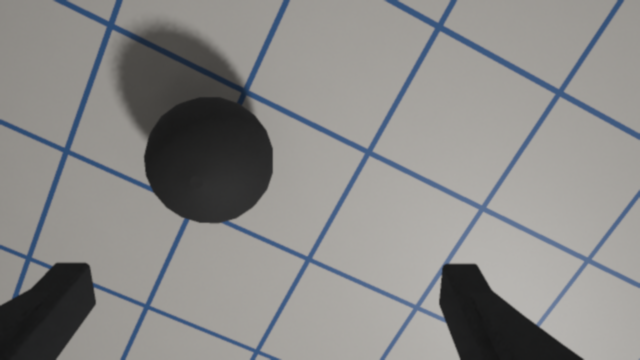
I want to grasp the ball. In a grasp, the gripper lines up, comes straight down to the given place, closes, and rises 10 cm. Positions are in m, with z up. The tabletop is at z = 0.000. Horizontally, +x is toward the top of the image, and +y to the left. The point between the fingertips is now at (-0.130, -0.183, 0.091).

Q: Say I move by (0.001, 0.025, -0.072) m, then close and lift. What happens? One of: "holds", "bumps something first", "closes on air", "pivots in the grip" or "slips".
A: holds
